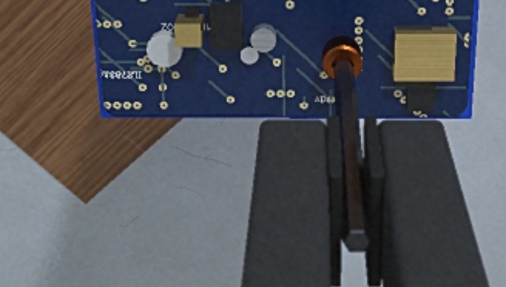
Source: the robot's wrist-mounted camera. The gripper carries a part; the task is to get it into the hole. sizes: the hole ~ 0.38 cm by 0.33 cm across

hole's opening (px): (342,65)
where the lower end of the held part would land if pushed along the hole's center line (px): (343,65)
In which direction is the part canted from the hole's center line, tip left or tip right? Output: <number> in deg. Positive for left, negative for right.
0
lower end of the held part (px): (343,68)
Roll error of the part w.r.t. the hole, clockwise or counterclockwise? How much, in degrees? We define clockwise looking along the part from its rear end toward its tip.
0 degrees
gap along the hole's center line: 1.3 mm
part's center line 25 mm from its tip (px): (348,138)
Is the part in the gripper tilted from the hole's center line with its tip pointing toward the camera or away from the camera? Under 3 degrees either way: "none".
none
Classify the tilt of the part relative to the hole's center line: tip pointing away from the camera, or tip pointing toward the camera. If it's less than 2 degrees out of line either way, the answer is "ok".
ok
